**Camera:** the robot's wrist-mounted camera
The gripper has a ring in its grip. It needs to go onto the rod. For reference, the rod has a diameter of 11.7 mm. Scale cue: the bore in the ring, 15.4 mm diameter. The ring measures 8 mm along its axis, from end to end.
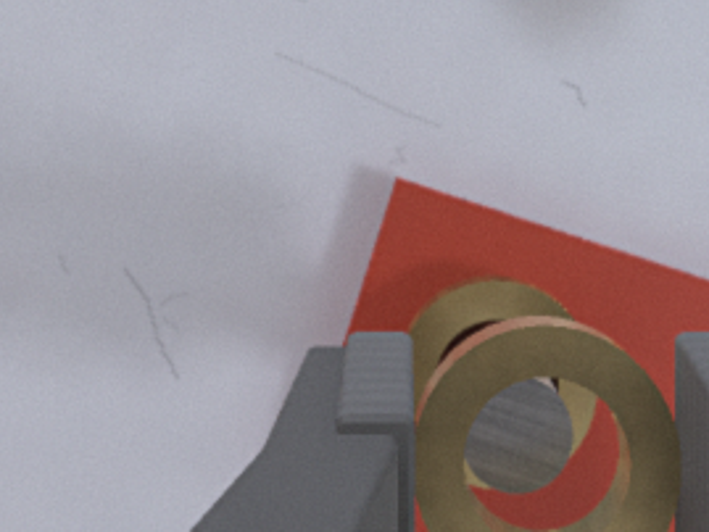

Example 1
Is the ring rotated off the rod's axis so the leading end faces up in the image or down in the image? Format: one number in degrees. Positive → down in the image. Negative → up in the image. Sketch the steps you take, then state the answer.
Leading end at [539, 447]
10 mm back along its center line: [549, 469]
If it were straight, that would be at [549, 469]
The difference has a component of 0.1 px down in the image
At about 11.57 px/mm, that's 0.1 / 11.57 = 0.0 mm
Its back end leans asin(0.0 / 10) = 0° that way
So: 0

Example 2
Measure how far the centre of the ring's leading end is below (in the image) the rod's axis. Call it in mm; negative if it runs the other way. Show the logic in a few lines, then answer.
Leading end at [539, 447], rod at [516, 434]
Gap along the axis ≈ 9.1 mm
Pushed straight on, it lands at [531, 429]
Its miss has a component of 5.4 px up in the image
Scale that way ≈ 10.14 px/mm
Offset = 5.4 / 10.14 = 0.5 mm
So: -0.5
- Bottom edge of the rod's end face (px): [517, 493]
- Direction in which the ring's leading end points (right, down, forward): [0.00, 0.15, 0.99]
